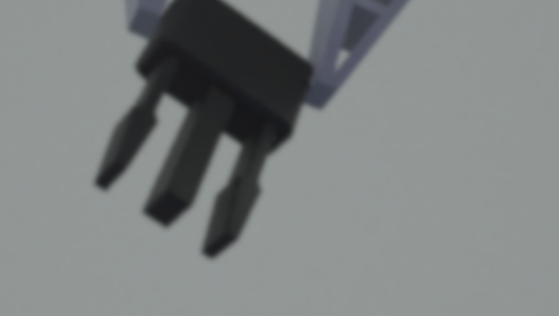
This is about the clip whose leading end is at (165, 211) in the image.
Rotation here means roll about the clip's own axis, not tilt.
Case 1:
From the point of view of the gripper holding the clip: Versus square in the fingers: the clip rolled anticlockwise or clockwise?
Anticlockwise
